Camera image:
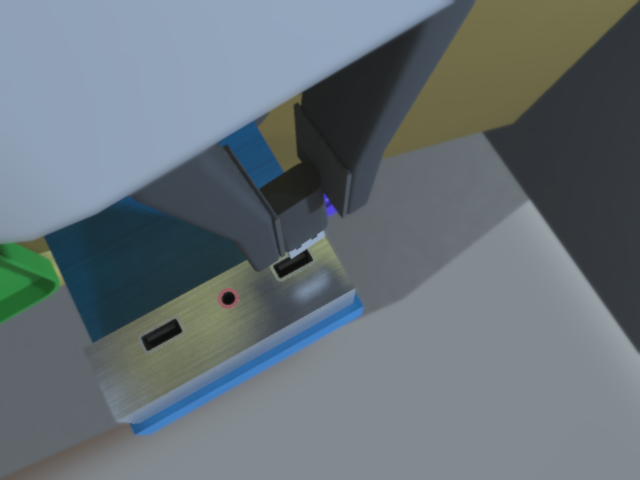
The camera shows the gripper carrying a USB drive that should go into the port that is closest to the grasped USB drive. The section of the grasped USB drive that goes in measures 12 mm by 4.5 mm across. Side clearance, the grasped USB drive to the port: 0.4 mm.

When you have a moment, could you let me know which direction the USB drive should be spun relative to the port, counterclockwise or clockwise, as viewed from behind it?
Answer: Clockwise
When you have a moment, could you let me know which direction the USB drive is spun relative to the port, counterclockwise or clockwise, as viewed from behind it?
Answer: Counterclockwise
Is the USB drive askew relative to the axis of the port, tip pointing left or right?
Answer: right
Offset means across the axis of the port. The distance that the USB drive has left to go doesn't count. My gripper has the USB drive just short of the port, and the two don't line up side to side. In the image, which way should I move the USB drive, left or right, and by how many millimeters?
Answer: Left, 4.5 mm
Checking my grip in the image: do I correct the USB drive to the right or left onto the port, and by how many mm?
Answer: Left, 4.5 mm
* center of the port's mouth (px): (293, 263)
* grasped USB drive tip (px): (304, 241)
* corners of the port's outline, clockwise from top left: (272, 265), (306, 247), (313, 260), (279, 279)
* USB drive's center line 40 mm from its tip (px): (289, 192)
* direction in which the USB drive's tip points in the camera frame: [0.07, 0.28, 0.96]
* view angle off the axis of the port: 15.4°
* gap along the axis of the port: 23.1 mm
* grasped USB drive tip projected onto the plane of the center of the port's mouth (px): (306, 262)
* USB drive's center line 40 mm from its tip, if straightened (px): (297, 192)
